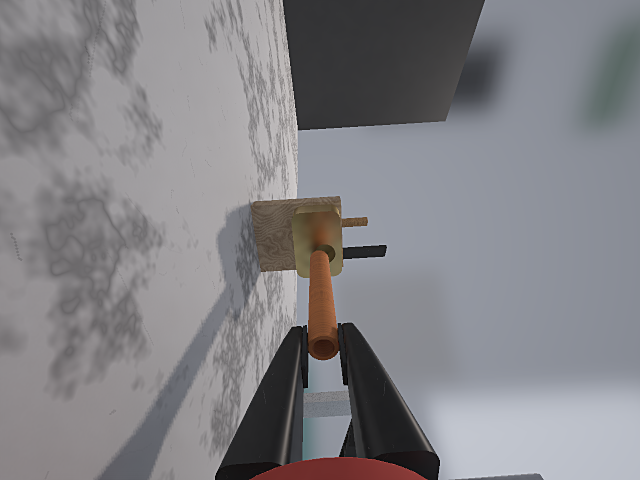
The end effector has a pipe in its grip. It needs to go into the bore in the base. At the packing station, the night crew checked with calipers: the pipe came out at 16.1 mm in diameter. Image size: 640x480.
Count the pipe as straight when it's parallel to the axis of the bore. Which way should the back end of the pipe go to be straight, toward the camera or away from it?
Away from the camera, by 2°.

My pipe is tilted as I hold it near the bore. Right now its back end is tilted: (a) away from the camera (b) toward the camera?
b
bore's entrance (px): [324, 254]
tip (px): [319, 258]
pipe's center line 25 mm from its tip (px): [319, 271]
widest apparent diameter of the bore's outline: 21 px
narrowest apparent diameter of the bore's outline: 19 px
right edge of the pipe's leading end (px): [328, 258]
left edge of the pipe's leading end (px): [310, 259]
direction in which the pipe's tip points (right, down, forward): [-0.03, -0.36, 0.93]
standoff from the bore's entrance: 10 mm
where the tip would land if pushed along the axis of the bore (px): [319, 254]
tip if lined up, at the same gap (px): [325, 258]
